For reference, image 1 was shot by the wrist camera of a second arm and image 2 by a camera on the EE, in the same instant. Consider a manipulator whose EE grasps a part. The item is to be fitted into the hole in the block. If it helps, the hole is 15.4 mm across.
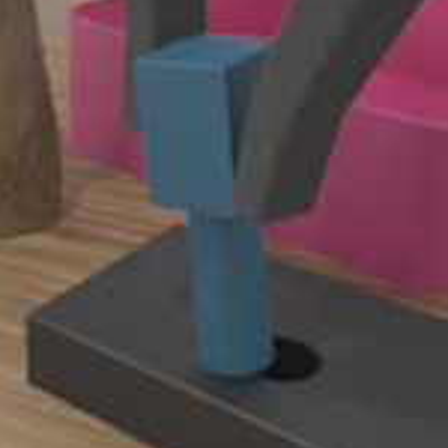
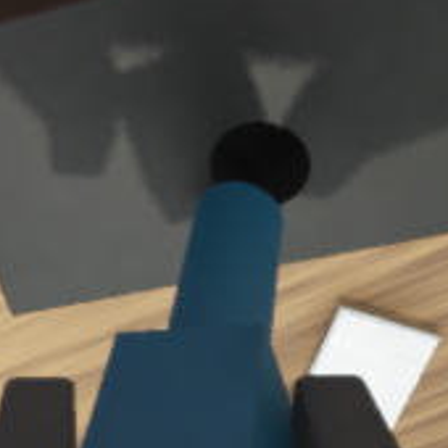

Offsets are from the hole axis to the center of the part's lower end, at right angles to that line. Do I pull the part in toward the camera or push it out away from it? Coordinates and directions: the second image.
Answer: Pull it in toward the camera, 8.1 mm.
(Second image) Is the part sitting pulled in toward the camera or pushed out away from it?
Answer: Pushed out away from the camera, 8.1 mm.
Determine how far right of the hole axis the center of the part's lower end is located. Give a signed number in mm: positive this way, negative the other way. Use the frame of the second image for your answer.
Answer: -3.8
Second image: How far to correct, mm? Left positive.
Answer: -3.8 mm
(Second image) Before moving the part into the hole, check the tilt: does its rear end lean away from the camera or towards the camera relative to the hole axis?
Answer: away
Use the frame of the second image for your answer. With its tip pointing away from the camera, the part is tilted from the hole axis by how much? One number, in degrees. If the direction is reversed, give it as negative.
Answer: -2
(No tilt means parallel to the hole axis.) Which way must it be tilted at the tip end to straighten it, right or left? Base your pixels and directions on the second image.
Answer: left
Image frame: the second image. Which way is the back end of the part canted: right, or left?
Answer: It's canted left.
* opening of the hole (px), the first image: [280, 358]
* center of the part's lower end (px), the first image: [236, 356]
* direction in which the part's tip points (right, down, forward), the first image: [0.12, 0.95, 0.28]
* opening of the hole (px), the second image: [259, 165]
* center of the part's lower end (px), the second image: [239, 218]
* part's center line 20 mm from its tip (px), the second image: [223, 311]
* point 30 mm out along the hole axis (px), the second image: [273, 300]
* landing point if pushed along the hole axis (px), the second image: [238, 211]
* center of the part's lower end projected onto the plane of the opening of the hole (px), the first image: [236, 365]
